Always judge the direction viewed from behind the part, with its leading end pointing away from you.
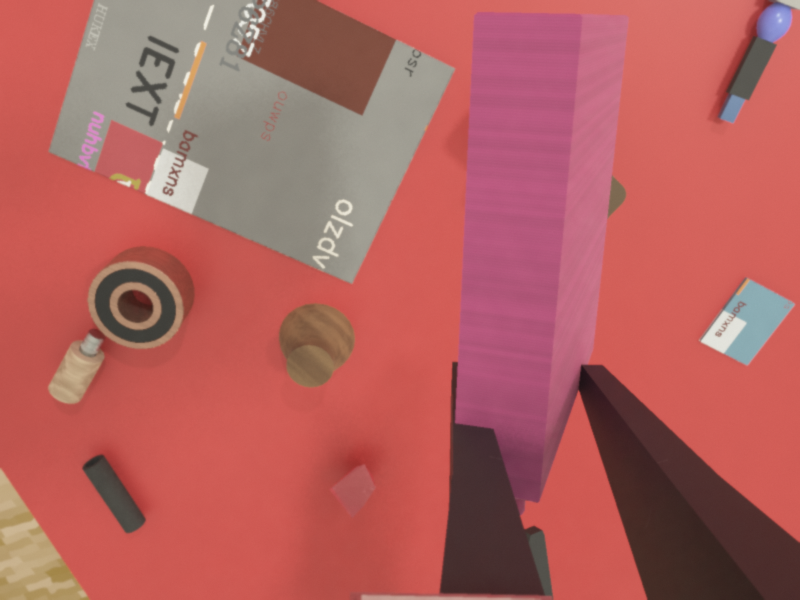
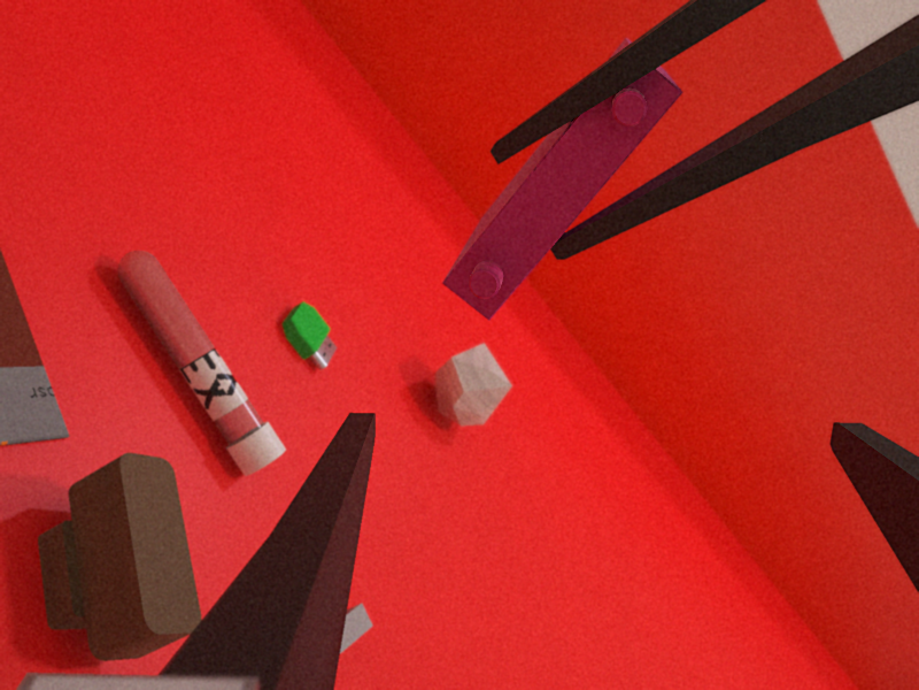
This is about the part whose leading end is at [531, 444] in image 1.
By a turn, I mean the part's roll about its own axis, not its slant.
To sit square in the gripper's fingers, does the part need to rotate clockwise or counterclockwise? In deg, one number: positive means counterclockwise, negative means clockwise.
19
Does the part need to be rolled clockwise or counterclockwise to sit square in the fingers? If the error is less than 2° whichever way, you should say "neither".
counterclockwise
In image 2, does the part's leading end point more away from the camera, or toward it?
toward
